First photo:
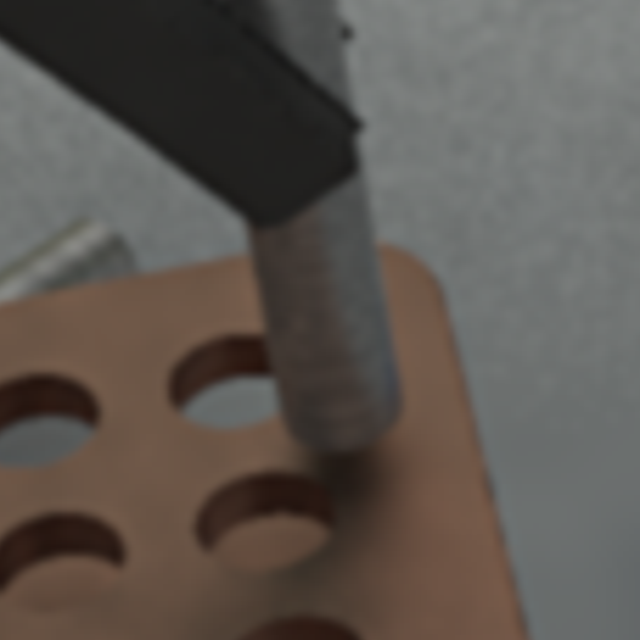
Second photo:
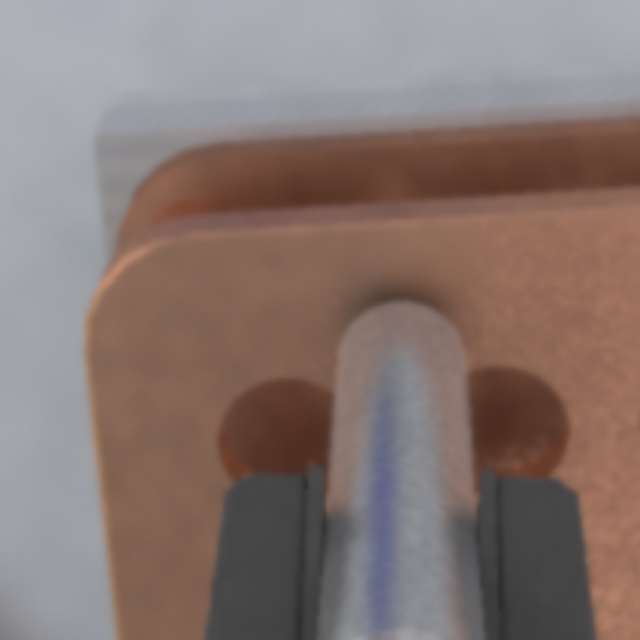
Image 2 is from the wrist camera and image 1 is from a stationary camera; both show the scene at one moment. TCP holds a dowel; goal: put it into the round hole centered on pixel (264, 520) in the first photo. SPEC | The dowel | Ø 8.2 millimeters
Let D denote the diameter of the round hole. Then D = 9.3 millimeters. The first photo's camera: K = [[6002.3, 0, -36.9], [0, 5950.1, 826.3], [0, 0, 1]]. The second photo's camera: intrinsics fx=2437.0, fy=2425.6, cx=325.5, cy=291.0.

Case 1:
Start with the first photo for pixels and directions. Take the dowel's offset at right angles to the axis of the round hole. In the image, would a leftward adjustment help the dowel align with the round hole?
Yes
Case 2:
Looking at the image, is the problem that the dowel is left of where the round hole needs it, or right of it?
It's right of it.
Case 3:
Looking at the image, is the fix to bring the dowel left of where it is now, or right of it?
The fix is to bring it left.
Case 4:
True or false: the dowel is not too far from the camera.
False
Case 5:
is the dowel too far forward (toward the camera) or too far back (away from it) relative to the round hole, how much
too far back, 6.1 mm
